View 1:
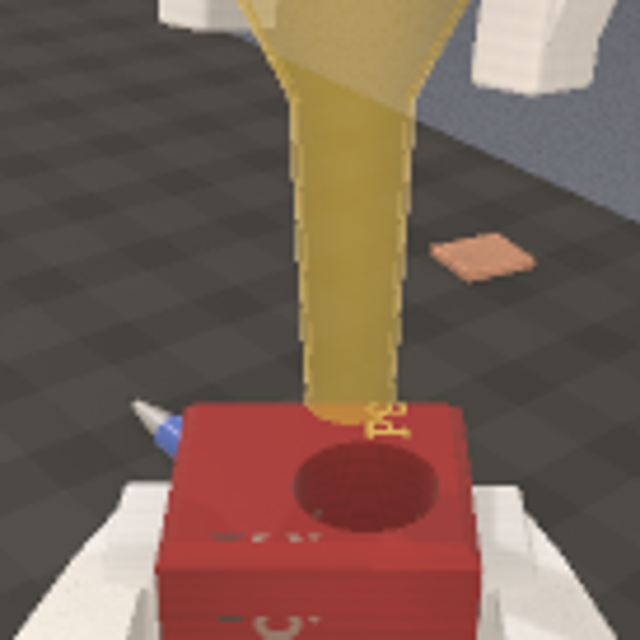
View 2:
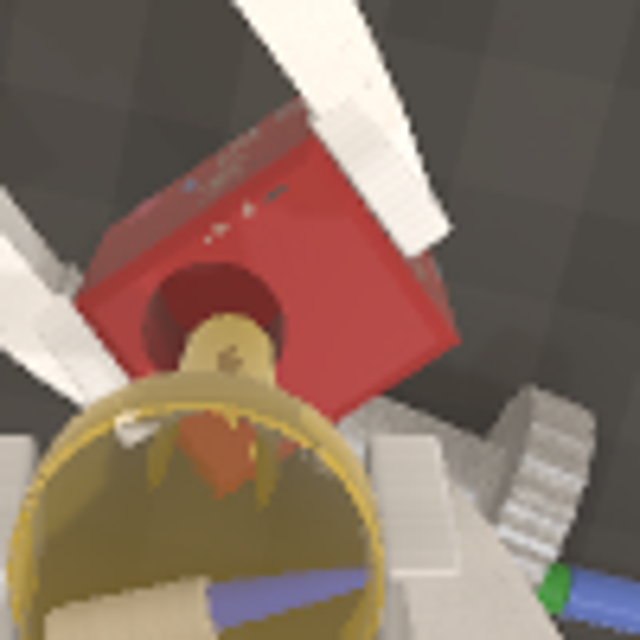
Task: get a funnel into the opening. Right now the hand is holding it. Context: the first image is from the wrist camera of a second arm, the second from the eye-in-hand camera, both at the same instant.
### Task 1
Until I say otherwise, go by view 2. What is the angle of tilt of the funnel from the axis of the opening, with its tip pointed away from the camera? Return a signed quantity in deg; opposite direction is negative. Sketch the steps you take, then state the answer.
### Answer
Tip at [229, 357]
50 mm back along its center line: [209, 488]
If it were straight, that would be at [209, 488]
The difference has a component of 0.0 px away from the camera
At about 8.59 px/mm, that's 0.0 / 8.59 = 0.0 mm
Its tail end leans asin(0.0 / 50) = 0° that way
Final answer: 0
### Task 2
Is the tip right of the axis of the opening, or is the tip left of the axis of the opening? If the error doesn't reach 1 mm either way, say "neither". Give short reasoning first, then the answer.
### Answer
Tip at [229, 357], opening at [213, 330]
Gap along the axis ≈ 13.4 mm
Pushed straight in, it lands at [233, 330]
Its miss has a component of 19.3 px right
Scale that way ≈ 6.95 px/mm
Offset = 19.3 / 6.95 = 2.8 mm
Final answer: Right
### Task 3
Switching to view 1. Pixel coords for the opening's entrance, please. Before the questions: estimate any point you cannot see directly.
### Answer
[366, 484]
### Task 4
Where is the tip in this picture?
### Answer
[350, 399]
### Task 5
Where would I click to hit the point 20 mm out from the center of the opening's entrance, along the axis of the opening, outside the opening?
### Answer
[368, 363]
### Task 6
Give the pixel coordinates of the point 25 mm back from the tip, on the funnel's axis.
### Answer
[351, 232]
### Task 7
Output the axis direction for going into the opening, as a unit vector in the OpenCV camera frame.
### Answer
[0.00, 0.84, 0.54]
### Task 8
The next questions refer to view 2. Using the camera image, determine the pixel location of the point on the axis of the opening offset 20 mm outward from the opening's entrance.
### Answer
[205, 372]
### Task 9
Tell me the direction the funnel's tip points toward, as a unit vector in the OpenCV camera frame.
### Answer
[0.03, -0.27, 0.96]
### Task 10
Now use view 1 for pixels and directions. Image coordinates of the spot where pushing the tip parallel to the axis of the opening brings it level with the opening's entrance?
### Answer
[349, 477]
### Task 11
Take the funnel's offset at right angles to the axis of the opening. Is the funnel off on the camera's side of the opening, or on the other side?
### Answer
the other side
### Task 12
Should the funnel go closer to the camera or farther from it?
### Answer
Closer
